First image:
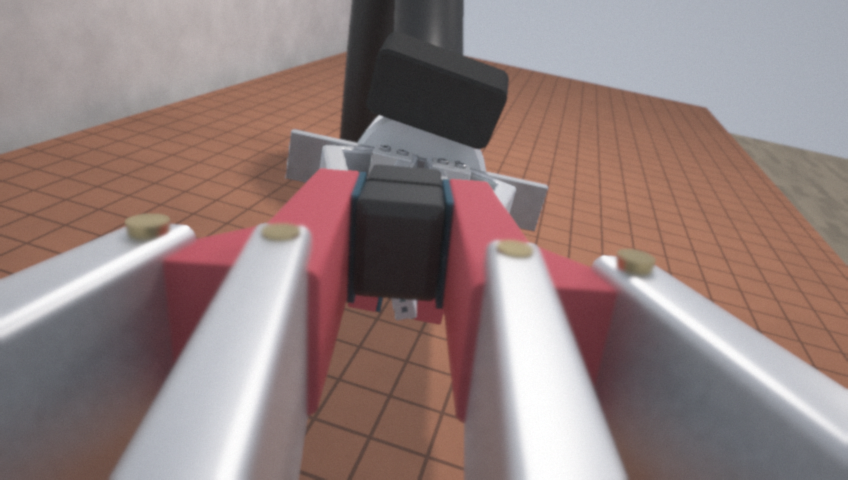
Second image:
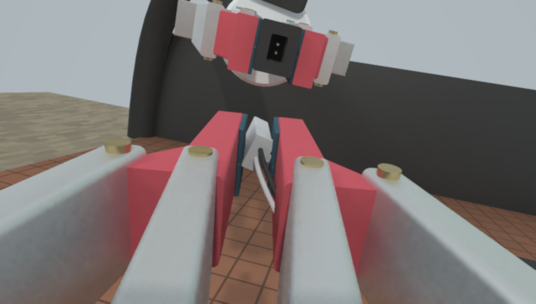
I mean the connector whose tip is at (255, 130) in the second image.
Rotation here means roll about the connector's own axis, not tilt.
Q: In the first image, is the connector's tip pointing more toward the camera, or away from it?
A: Toward
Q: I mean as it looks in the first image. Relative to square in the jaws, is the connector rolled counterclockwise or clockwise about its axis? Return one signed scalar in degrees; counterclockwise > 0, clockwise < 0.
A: 21
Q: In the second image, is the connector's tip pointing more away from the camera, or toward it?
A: Away
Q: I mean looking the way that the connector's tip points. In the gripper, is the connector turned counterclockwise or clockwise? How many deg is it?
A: 21° clockwise
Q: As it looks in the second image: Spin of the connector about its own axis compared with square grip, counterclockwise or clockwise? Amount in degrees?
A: 21° clockwise
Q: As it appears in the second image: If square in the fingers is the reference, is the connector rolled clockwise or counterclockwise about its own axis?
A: Clockwise
